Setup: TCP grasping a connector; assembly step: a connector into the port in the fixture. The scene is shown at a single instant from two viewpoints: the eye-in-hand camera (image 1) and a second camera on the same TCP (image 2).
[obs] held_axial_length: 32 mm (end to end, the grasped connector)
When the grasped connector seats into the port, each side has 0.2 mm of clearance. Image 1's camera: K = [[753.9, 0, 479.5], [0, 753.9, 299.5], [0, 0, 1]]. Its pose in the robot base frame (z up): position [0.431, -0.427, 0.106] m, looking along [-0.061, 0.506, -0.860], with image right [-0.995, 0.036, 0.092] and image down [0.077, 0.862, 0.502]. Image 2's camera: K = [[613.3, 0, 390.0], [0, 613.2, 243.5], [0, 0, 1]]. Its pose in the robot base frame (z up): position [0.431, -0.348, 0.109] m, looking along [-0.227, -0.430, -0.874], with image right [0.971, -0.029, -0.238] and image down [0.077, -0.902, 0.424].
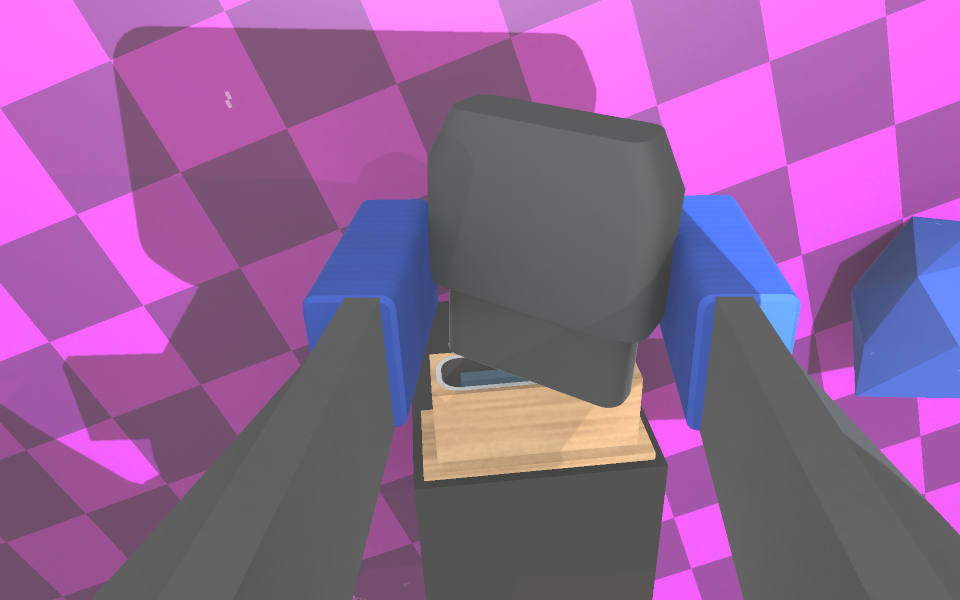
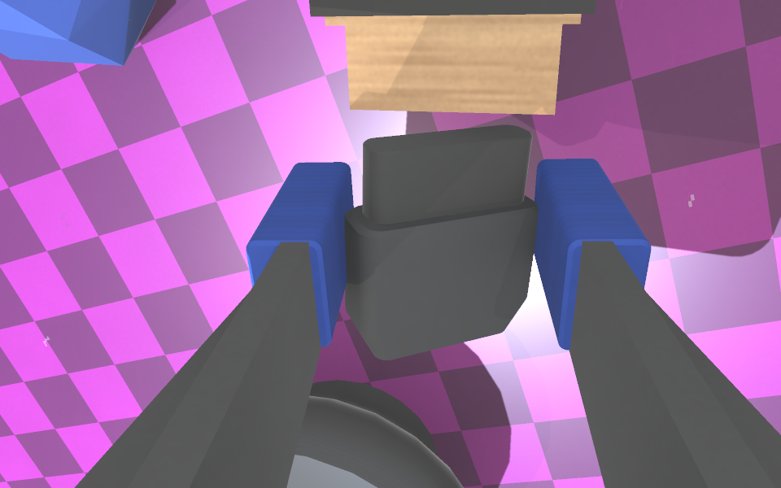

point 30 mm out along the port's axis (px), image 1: [532, 152]
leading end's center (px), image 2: [450, 137]
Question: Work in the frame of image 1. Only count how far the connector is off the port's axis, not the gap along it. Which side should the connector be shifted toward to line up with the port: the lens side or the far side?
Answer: the far side
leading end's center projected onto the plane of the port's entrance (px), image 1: [536, 389]
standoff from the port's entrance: 3.3 mm
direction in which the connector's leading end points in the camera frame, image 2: [0.03, -0.89, -0.46]
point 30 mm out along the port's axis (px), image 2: [451, 289]
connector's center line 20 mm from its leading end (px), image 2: [440, 265]
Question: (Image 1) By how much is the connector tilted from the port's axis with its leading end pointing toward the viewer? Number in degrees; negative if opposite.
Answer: 1
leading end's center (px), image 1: [535, 368]
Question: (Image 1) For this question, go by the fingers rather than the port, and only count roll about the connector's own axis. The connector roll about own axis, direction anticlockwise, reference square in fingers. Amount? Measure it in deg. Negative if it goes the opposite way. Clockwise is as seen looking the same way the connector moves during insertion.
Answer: -27
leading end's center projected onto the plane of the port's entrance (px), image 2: [450, 112]
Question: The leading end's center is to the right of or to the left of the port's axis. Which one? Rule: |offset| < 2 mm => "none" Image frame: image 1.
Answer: none
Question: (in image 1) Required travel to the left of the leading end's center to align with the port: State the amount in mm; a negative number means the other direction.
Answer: 0.4
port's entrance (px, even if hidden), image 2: [453, 104]
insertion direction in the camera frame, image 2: [-0.03, -0.90, -0.43]
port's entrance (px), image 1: [532, 366]
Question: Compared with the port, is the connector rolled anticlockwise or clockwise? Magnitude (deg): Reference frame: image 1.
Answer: 37 degrees clockwise
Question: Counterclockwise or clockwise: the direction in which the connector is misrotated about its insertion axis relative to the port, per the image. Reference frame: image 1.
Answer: clockwise
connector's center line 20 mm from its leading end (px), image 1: [546, 222]
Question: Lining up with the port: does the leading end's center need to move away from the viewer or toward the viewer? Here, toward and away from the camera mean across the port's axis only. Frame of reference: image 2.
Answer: away
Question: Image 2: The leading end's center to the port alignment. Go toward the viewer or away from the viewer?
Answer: away
